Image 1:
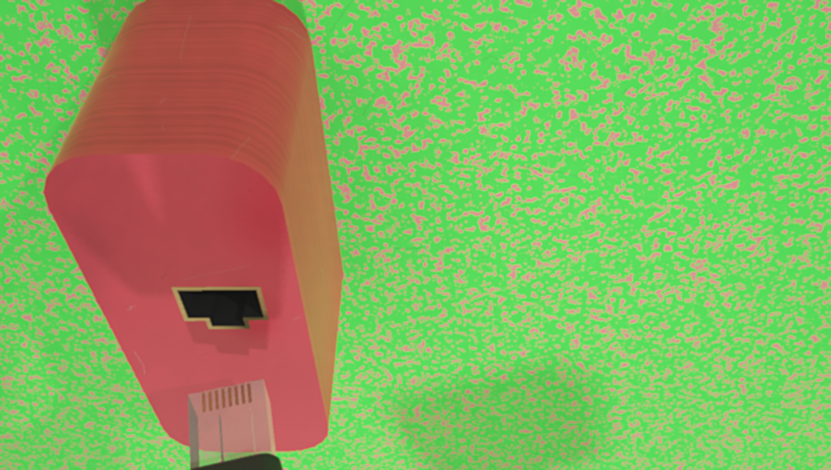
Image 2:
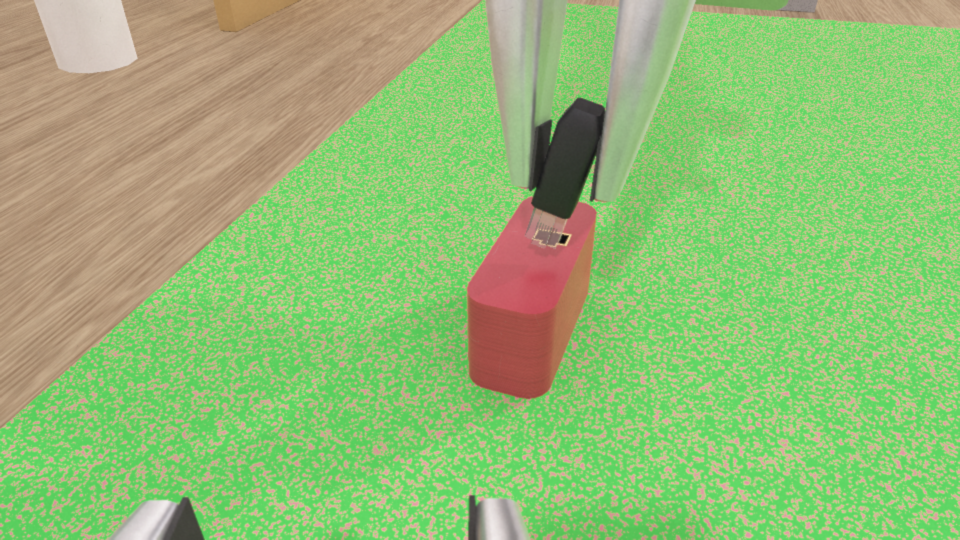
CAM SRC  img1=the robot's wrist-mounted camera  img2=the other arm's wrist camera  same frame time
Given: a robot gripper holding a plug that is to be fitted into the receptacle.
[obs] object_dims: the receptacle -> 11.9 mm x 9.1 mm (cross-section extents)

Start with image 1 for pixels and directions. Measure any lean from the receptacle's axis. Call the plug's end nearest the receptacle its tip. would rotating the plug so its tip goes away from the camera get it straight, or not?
no
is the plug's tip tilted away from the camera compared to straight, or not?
yes
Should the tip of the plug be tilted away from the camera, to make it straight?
No
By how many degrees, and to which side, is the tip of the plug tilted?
13° to the left
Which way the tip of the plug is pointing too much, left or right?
It points too much to the left.
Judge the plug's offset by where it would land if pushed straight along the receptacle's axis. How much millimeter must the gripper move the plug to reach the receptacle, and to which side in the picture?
4.2 mm to the left
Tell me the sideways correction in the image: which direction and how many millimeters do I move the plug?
Left, 4.2 mm
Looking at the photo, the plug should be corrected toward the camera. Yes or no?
Yes
